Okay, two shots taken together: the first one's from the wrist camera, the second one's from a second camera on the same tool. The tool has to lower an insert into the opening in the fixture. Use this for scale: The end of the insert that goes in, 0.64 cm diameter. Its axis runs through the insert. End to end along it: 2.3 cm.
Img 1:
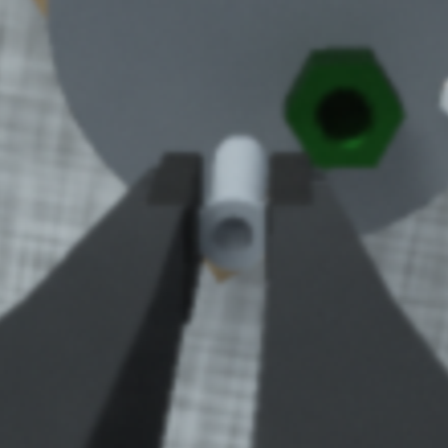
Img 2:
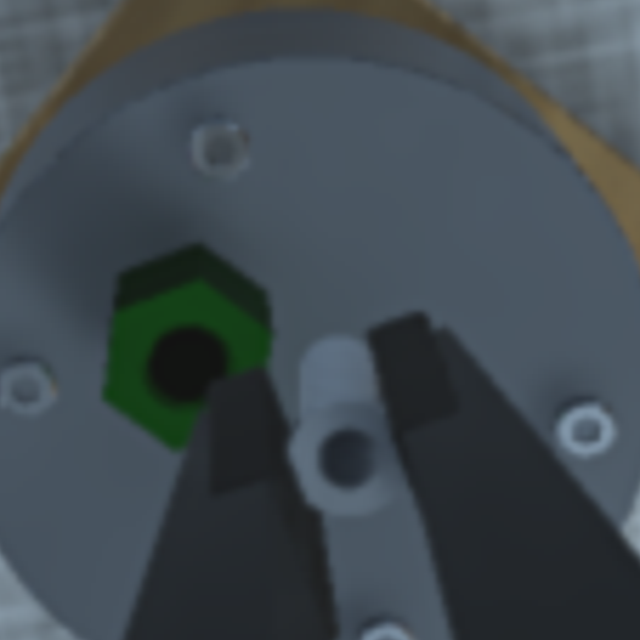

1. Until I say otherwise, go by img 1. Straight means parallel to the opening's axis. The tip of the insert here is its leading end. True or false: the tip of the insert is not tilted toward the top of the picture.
False

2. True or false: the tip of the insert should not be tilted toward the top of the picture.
True

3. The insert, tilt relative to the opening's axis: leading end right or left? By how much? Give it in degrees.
0°

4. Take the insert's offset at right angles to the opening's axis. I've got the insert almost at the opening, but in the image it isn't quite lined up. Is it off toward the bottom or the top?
bottom

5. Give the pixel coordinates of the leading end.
(240, 160)

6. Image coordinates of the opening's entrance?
(344, 117)

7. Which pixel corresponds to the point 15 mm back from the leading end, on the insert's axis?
(236, 206)

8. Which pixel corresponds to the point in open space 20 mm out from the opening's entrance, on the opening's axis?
(350, 153)

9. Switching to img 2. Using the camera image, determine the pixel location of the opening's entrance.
(187, 367)

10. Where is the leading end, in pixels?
(338, 373)

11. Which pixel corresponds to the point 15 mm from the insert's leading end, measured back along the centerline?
(344, 425)

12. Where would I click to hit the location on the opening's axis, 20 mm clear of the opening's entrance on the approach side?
(186, 451)

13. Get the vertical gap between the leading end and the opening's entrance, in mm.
18.0

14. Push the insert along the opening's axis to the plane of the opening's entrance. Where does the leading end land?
(324, 304)

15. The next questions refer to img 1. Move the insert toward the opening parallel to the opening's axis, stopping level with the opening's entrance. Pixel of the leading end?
(245, 127)

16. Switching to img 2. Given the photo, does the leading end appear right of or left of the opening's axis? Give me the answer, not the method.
Right

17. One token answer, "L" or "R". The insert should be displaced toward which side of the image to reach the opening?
L

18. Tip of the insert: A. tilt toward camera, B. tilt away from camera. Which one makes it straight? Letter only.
A

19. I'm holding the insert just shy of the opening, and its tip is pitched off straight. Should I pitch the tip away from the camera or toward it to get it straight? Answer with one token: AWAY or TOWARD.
TOWARD
